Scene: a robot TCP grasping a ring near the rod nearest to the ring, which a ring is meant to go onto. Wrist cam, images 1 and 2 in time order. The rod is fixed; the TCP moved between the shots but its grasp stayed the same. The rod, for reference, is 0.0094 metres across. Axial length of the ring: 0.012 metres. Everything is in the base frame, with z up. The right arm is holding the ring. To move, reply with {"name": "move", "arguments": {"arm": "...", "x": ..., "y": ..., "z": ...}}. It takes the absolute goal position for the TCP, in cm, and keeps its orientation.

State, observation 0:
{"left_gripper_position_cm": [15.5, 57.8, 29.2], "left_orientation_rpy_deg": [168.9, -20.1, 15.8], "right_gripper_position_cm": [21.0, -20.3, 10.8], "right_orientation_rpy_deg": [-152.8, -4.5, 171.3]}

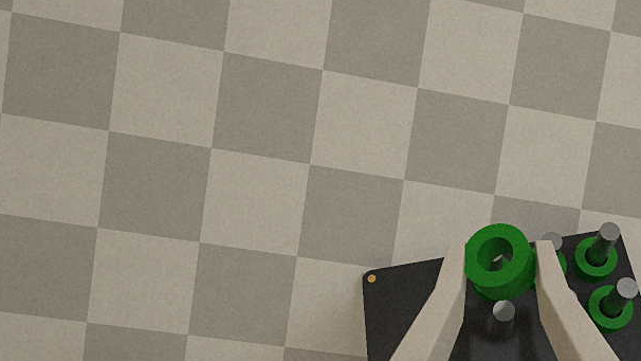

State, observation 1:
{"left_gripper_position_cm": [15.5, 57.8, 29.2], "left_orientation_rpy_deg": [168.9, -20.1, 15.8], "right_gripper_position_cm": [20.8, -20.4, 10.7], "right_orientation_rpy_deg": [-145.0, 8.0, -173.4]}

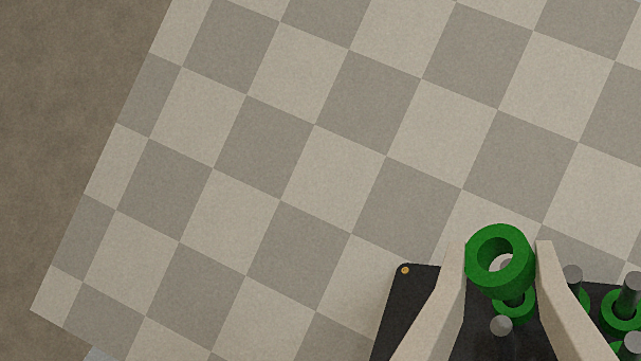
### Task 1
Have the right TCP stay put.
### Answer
{"name": "move", "arguments": {"arm": "right", "x": 20.8, "y": -20.4, "z": 10.7}}
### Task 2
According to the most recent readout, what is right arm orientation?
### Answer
[-145.0, 8.0, -173.4]
